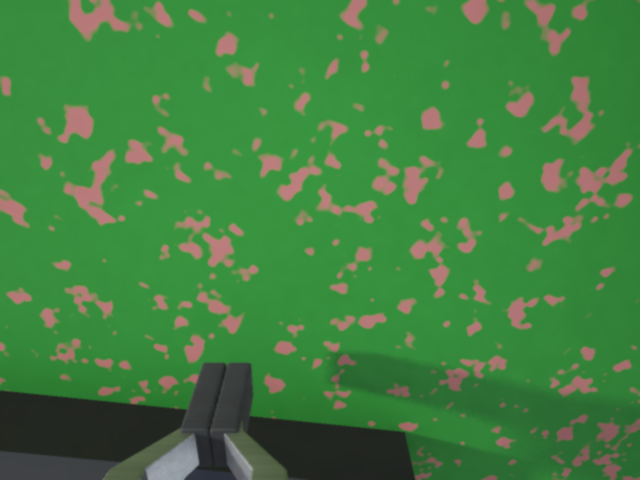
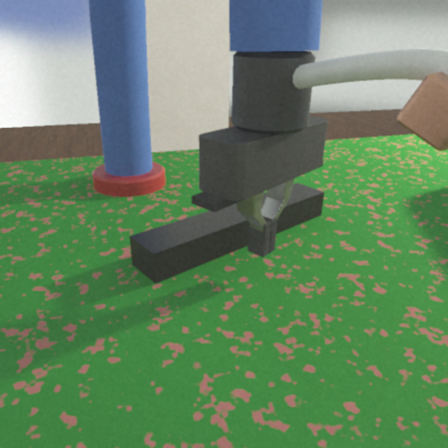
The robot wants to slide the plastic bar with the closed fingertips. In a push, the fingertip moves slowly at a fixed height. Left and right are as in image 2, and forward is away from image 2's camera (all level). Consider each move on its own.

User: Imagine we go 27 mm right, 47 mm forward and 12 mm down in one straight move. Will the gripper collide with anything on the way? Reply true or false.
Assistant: false

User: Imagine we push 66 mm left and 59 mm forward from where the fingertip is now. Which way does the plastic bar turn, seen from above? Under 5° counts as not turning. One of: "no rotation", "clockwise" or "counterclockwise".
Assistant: clockwise

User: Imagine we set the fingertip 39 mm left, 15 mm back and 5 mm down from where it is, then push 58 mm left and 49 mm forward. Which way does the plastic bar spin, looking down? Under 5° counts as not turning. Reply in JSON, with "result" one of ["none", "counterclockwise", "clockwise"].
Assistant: {"result": "clockwise"}

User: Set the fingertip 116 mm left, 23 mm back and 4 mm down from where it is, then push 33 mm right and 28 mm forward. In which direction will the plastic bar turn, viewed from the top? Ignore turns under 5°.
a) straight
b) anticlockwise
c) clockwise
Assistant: a

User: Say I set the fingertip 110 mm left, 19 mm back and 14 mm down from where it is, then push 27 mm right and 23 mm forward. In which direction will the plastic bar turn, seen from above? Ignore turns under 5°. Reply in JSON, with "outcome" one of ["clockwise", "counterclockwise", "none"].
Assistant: {"outcome": "none"}

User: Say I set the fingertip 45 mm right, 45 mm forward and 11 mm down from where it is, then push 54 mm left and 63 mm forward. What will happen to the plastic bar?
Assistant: It slides, and turns counterclockwise by about 30° (seen from above).

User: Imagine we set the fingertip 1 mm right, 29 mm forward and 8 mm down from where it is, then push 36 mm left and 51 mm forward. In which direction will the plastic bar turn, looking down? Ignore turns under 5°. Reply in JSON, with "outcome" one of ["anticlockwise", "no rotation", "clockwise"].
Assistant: {"outcome": "clockwise"}

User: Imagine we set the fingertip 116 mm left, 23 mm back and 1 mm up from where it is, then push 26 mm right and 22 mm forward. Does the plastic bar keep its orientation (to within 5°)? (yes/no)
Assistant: yes

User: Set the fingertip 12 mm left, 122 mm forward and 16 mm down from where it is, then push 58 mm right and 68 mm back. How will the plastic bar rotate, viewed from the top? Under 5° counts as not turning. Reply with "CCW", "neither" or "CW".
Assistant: CW
